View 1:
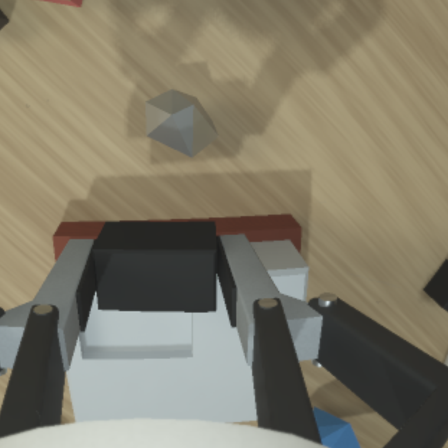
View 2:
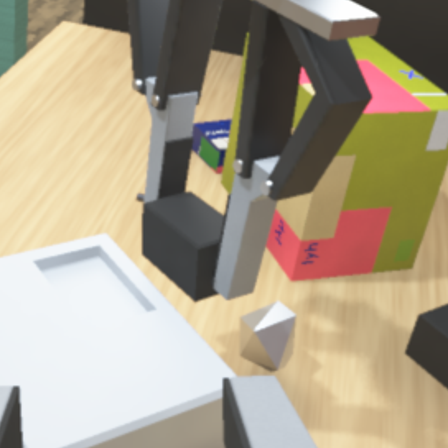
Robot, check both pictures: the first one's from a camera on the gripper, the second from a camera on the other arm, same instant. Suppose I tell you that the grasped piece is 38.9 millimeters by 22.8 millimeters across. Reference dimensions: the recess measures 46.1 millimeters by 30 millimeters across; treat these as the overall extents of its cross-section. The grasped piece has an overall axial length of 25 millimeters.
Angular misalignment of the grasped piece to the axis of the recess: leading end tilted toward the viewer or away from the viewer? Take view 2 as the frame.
toward
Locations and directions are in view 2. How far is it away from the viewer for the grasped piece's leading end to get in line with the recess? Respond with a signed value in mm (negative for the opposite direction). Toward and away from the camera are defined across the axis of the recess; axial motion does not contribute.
-11.1
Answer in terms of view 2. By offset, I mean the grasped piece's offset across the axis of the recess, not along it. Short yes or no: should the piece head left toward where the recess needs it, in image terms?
Yes
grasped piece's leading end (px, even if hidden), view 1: (161, 249)
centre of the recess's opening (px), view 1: (134, 329)
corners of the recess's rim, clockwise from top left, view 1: (73, 297), (191, 295), (192, 357), (82, 359)
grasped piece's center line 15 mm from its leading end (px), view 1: (157, 268)
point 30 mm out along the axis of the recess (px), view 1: (130, 374)
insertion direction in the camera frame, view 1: [-0.04, -0.18, 0.98]
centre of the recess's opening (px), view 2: (93, 284)
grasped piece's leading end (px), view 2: (191, 271)
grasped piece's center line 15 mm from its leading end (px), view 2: (193, 238)
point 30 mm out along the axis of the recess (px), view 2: (99, 219)
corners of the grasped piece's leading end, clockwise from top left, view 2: (144, 256), (187, 243), (240, 287), (195, 302)
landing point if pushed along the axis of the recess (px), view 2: (189, 279)
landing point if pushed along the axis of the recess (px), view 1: (161, 245)
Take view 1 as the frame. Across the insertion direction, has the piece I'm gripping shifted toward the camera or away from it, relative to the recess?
It has shifted toward the camera.
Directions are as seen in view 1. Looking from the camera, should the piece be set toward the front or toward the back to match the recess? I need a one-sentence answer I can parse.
It should be set toward the back.
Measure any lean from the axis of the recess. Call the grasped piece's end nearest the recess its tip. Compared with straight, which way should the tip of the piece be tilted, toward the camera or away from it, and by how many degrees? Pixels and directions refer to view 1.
Away from the camera, 3°
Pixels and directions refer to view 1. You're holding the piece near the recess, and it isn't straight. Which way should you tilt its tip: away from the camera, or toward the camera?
away
